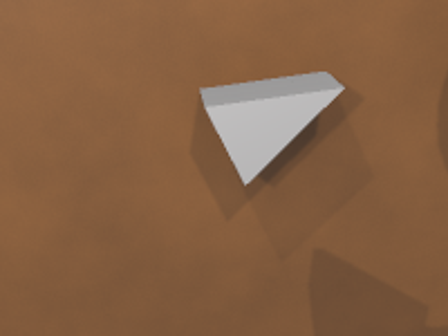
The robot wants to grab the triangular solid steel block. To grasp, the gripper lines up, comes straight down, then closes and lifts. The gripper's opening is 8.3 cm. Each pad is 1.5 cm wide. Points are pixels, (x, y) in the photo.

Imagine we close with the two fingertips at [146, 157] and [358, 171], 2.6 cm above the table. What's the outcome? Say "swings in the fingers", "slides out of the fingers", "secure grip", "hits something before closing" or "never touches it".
slides out of the fingers
